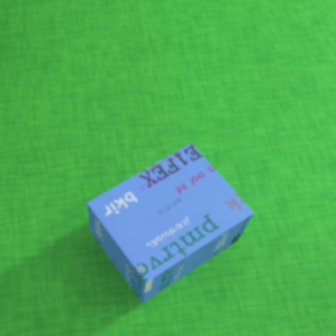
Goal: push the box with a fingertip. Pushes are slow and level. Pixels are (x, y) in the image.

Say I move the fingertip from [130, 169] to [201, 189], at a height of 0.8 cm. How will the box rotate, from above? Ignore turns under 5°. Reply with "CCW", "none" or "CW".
CW
